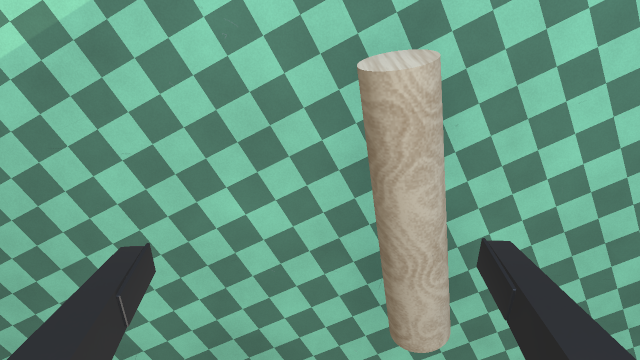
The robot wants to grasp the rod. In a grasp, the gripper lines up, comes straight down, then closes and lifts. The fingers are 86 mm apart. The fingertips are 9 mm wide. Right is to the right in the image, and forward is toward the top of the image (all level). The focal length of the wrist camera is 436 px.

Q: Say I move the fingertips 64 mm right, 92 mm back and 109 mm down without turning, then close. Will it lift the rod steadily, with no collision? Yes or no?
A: Yes
